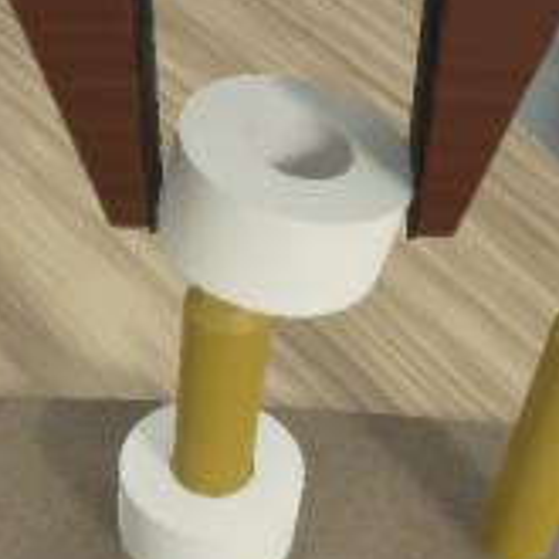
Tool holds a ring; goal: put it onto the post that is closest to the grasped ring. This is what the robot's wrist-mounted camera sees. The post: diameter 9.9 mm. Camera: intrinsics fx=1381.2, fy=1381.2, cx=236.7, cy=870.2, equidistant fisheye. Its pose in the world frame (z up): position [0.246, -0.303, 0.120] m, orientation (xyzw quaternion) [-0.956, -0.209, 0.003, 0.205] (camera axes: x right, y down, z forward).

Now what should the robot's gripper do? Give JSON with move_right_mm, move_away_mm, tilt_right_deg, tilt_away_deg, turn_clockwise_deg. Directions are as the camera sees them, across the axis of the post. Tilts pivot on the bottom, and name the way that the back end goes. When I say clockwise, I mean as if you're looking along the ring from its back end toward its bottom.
{"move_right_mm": -3.2, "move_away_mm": 4.0, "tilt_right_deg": -8, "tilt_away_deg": 0, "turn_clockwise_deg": 0}
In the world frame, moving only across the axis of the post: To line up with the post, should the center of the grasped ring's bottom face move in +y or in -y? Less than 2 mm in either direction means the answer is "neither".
+y
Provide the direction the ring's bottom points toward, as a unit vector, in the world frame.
[-0.14, -0.04, -0.99]
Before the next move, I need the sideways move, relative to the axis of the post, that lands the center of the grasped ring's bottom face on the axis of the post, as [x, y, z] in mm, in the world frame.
[-4.3, 2.7, 0.0]
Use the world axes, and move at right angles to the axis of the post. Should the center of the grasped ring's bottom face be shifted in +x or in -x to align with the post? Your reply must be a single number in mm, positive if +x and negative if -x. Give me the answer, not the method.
-4.3
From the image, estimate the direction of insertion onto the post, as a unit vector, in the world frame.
[0.00, 0.00, -1.00]
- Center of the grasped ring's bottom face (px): (268, 237)
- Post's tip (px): (230, 291)
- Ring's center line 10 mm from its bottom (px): (293, 163)
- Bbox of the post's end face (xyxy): [201, 272, 259, 311]
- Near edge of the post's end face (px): (228, 311)
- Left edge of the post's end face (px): (201, 288)
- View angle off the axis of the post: 47°
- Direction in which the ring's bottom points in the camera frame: [-0.22, 0.37, 0.90]
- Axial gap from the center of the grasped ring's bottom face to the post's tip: 11.7 mm
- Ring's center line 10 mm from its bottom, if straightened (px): (278, 160)
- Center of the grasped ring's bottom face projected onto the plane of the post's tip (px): (257, 319)
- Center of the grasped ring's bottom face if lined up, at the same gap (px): (239, 210)
